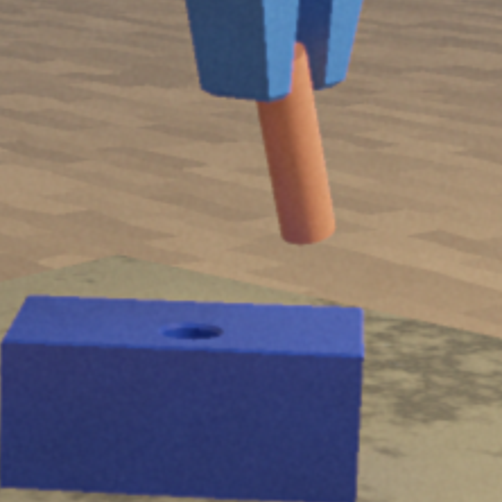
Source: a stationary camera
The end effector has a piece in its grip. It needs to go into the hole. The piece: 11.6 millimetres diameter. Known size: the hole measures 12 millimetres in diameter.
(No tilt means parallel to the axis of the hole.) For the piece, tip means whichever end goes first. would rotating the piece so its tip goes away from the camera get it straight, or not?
no

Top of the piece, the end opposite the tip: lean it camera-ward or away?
Away

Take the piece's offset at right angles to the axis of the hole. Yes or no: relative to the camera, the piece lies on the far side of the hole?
Yes

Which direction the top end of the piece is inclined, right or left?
It is inclined to the left.

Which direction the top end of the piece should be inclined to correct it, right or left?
It should be inclined to the right.

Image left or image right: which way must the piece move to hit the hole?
Image left
